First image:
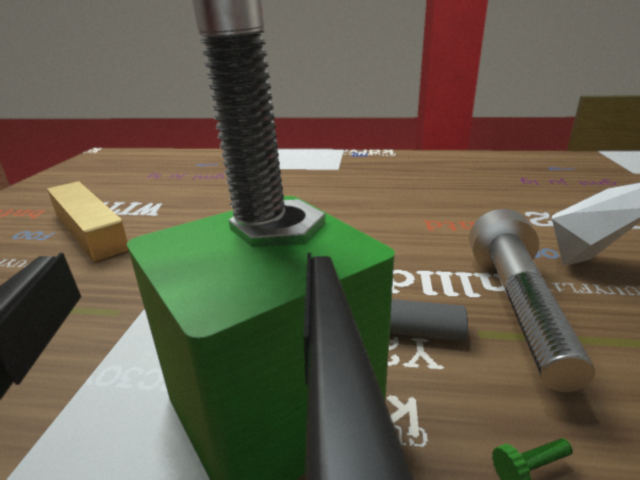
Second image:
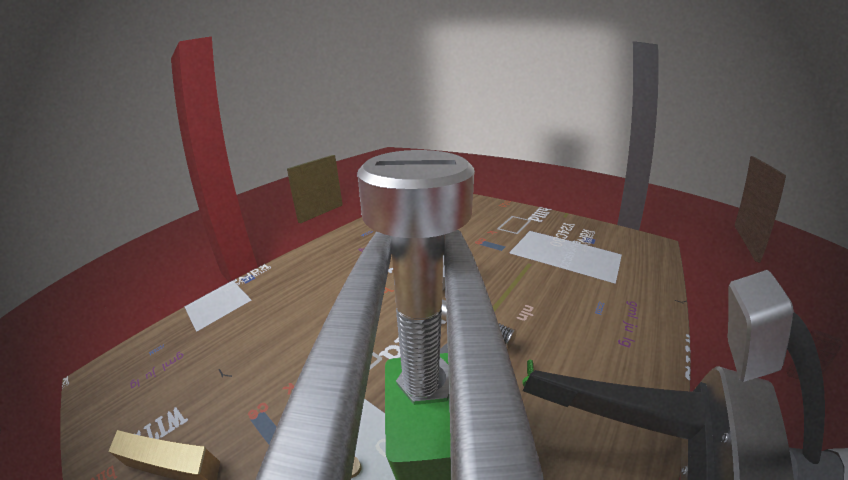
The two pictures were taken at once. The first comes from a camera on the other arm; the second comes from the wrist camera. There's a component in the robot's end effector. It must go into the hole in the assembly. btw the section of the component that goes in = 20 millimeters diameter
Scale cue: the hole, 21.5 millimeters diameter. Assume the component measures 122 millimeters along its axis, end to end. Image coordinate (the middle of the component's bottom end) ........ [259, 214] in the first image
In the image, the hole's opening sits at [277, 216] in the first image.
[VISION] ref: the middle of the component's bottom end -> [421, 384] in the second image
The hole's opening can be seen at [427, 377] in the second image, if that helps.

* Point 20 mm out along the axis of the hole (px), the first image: [273, 164]
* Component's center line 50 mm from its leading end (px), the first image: [238, 73]
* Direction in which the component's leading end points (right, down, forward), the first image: [0.06, 0.85, 0.53]
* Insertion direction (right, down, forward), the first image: [0.03, 0.89, 0.46]
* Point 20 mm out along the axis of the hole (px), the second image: [425, 354]
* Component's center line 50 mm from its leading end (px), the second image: [419, 323]
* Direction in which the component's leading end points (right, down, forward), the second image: [0.01, 0.86, 0.51]
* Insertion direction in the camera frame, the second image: [0.06, 0.89, 0.45]
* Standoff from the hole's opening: 0.9 mm
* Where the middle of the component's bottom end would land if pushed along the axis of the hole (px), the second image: [421, 385]
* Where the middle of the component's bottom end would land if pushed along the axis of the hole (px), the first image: [260, 216]
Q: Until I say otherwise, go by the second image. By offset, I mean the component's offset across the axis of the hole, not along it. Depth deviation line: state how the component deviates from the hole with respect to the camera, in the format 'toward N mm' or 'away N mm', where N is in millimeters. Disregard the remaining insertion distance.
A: toward 5.2 mm
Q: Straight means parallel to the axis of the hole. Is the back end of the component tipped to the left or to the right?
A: right
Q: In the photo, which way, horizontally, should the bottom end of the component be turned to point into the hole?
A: Right
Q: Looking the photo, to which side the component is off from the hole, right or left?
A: Left
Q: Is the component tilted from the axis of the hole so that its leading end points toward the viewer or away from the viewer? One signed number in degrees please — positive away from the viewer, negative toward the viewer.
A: 3.8
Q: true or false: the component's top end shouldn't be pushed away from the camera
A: false
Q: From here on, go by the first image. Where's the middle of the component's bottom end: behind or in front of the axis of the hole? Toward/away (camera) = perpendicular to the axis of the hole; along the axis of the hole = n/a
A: Behind
